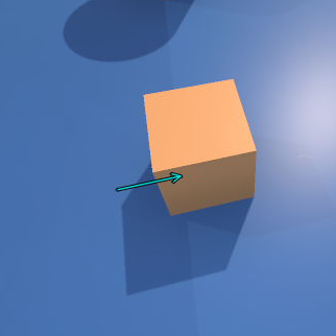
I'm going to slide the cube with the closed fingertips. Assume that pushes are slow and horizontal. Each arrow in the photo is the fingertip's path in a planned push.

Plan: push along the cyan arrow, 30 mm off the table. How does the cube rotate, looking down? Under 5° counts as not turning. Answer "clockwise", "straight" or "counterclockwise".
counterclockwise
